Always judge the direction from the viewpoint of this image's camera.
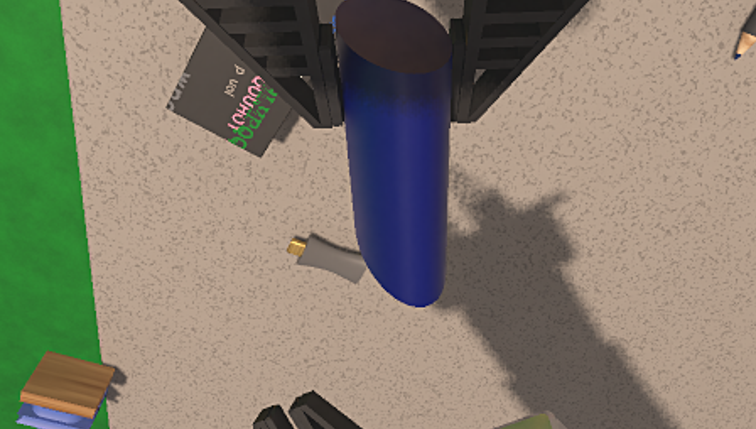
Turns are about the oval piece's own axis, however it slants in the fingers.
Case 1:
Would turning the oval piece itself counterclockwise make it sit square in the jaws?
no
